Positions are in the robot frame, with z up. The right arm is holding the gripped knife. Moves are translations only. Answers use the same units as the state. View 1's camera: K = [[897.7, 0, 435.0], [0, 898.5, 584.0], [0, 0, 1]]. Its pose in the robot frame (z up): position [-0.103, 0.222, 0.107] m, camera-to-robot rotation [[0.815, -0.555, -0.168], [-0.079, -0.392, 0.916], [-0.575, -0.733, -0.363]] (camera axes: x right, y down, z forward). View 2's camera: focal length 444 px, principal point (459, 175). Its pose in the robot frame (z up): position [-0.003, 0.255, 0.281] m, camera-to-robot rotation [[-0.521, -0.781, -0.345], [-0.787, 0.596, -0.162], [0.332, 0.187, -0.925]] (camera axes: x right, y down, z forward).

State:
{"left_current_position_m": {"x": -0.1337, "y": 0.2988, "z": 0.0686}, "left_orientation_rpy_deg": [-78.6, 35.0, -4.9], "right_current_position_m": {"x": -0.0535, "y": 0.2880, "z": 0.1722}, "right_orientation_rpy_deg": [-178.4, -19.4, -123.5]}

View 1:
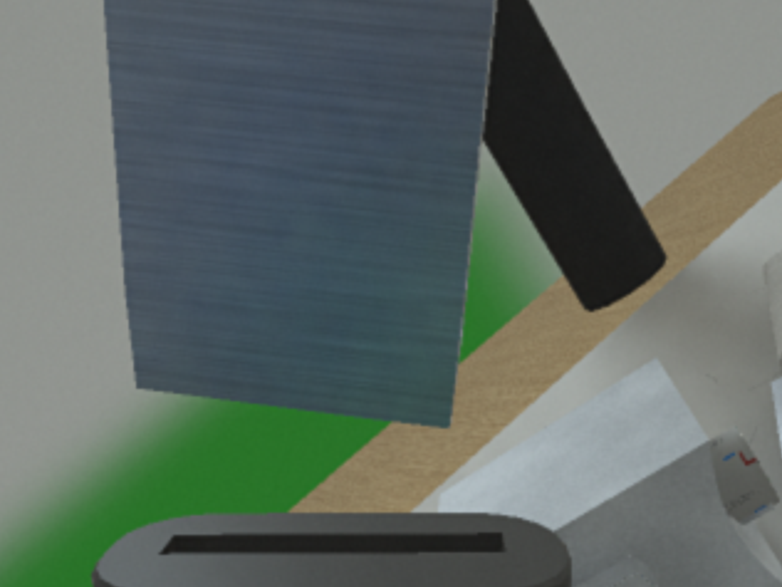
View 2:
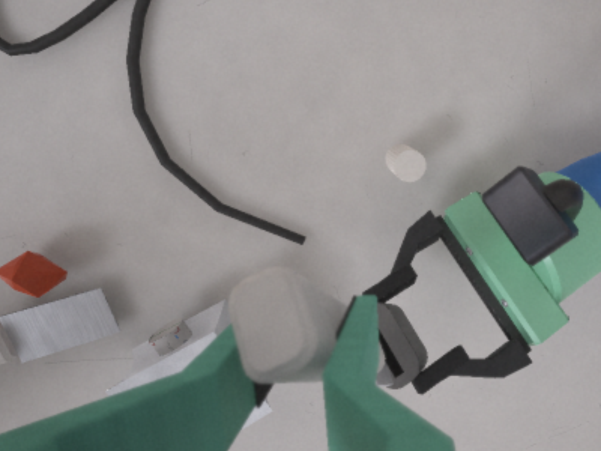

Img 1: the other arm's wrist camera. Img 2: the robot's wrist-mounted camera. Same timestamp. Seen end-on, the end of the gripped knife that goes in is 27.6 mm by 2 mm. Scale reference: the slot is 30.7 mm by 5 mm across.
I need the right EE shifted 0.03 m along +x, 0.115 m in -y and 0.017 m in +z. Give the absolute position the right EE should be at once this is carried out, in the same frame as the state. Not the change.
{"x": -0.0235, "y": 0.1730, "z": 0.1892}
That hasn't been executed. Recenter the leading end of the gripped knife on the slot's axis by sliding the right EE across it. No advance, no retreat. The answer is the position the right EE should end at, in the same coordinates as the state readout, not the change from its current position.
{"x": -0.0509, "y": 0.2878, "z": 0.1704}
